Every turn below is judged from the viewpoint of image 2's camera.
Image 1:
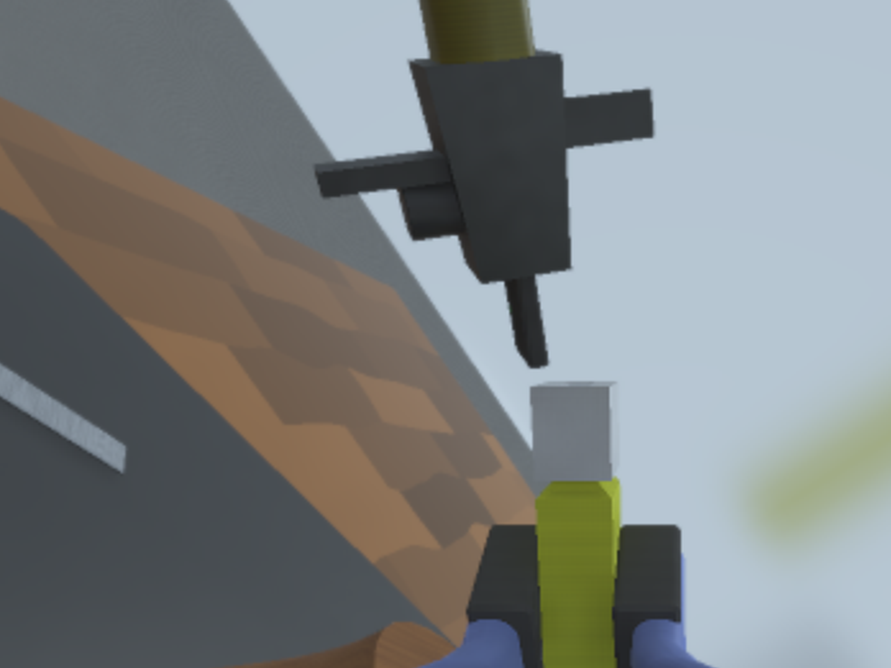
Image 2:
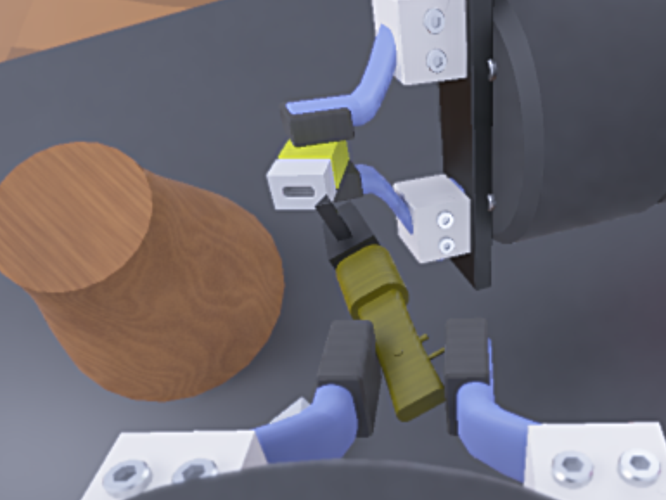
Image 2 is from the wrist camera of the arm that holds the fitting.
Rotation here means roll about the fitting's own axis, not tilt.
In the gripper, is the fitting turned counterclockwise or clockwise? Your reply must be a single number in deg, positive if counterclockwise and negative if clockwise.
+20.2
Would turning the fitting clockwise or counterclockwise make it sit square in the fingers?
Clockwise
